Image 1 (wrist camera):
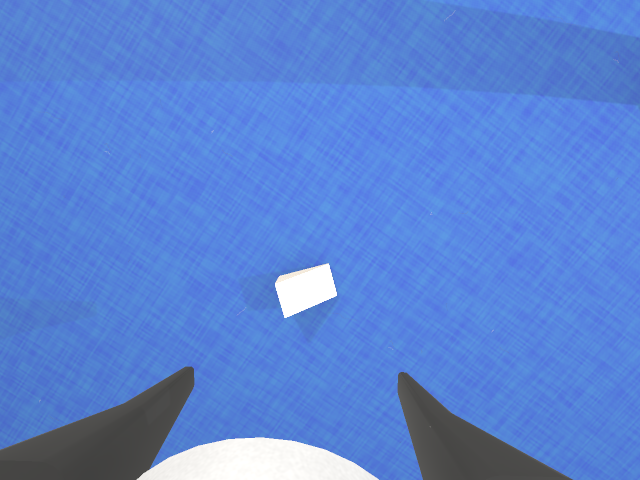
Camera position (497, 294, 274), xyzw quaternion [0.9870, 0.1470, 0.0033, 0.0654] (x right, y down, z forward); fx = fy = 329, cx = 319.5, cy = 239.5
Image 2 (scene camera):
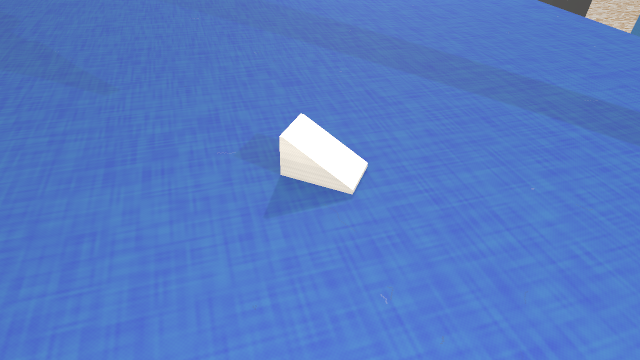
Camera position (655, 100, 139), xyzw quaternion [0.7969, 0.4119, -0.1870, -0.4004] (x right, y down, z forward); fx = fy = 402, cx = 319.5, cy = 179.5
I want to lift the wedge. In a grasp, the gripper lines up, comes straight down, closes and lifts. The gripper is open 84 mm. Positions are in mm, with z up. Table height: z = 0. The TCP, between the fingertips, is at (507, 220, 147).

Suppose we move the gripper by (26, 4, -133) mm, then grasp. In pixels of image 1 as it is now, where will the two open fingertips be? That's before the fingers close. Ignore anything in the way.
(290, 292) and (393, 294)

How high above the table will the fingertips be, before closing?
14 mm

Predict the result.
A finger hits the wedge on the way in.

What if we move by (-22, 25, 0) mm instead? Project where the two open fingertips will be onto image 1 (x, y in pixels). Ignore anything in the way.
(156, 306) and (365, 312)

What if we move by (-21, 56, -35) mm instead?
(208, 226) and (378, 230)

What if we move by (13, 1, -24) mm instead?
(239, 355) and (413, 359)

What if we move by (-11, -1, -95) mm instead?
(232, 299) and (352, 302)

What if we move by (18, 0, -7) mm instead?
(239, 379) and (433, 384)

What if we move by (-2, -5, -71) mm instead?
(232, 321) and (366, 325)

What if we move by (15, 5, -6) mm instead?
(235, 368) and (431, 374)

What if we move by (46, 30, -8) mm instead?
(321, 334) and (517, 339)
